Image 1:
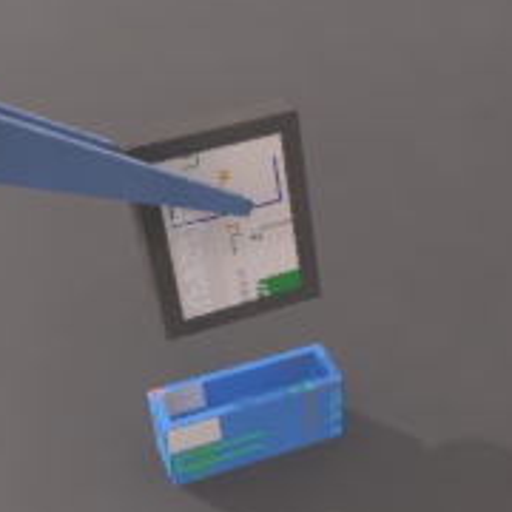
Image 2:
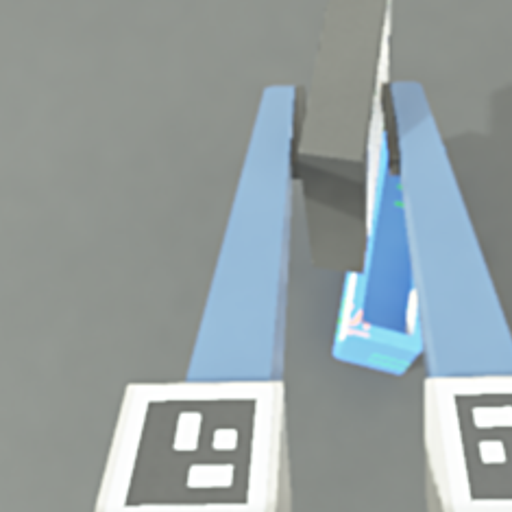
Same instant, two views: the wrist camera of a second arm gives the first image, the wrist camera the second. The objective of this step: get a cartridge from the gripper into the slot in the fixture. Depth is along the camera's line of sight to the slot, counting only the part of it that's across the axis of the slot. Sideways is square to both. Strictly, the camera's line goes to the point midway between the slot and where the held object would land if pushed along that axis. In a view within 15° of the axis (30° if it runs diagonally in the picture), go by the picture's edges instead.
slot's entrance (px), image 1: (245, 384)
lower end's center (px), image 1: (239, 310)
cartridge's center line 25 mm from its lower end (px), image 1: (224, 225)
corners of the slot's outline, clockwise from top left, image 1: (159, 394), (314, 350), (330, 375), (171, 421)
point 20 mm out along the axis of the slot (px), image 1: (238, 325)
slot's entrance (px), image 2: (399, 232)
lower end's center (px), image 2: (352, 175)
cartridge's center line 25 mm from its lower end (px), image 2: (351, 120)
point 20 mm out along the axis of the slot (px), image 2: (417, 197)
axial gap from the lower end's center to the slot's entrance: 13.6 mm
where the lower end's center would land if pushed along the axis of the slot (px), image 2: (344, 199)
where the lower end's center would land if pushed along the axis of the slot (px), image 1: (244, 350)
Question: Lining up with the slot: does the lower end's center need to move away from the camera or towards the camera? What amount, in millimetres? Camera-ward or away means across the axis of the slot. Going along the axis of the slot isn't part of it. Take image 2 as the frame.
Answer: 1.0 mm towards
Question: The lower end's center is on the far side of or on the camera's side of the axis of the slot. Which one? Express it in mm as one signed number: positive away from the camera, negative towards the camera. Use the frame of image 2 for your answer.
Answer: 1.0
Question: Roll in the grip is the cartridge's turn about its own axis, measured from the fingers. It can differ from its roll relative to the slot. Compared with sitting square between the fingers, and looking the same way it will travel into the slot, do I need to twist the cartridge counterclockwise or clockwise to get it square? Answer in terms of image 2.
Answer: counterclockwise
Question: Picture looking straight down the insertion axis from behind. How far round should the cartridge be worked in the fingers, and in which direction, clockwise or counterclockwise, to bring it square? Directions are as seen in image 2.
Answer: 10° counterclockwise
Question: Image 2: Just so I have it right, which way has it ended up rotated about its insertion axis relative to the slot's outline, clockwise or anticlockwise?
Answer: Anticlockwise
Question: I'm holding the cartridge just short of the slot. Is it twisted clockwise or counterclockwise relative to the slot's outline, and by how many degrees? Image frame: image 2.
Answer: Counterclockwise, 2 degrees.
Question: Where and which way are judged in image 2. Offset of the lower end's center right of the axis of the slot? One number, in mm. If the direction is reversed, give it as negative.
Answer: -14.8
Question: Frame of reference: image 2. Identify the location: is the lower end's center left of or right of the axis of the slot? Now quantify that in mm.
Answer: 14.8 mm left
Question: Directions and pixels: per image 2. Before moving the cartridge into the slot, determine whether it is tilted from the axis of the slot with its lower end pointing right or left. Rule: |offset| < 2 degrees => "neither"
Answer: right
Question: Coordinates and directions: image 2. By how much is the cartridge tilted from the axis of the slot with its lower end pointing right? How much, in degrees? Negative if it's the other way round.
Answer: 9
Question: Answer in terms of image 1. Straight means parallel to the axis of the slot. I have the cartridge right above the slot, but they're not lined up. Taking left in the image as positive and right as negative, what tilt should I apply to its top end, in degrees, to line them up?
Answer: -3°
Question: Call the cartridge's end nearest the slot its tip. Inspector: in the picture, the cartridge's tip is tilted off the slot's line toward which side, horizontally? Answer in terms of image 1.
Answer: Right
